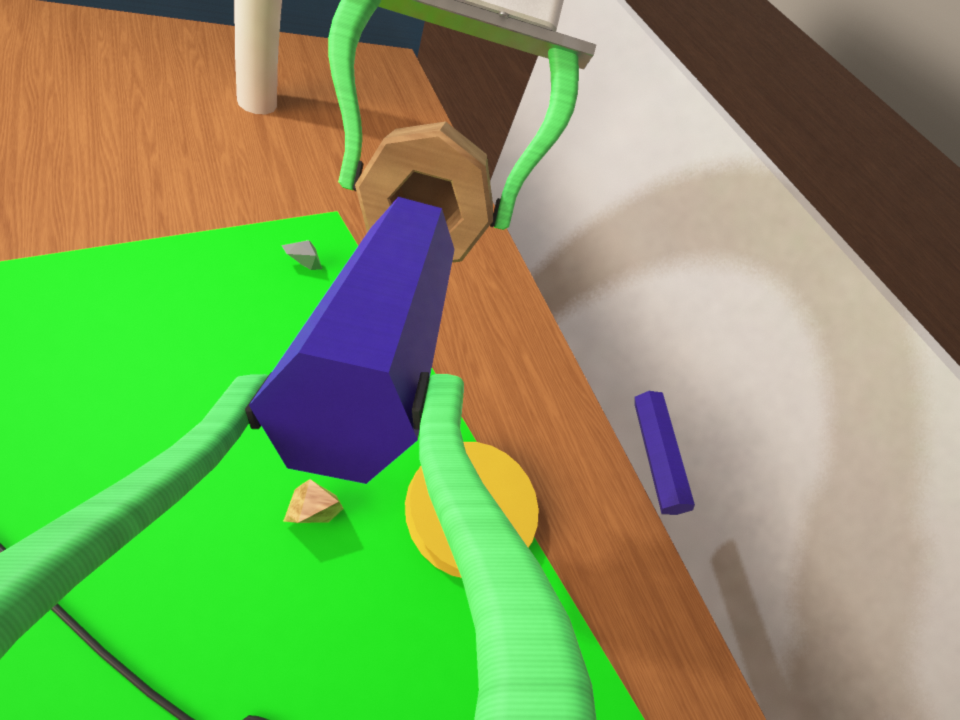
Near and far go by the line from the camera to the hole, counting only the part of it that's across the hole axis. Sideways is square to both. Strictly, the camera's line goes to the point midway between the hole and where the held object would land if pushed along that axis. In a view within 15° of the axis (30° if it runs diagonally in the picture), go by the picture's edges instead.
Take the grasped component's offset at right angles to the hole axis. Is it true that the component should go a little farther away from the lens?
Yes
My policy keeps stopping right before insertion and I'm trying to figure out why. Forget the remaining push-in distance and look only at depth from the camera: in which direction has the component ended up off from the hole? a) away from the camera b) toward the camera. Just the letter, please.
b
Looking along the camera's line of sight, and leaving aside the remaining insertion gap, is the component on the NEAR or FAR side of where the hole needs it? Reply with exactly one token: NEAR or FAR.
NEAR
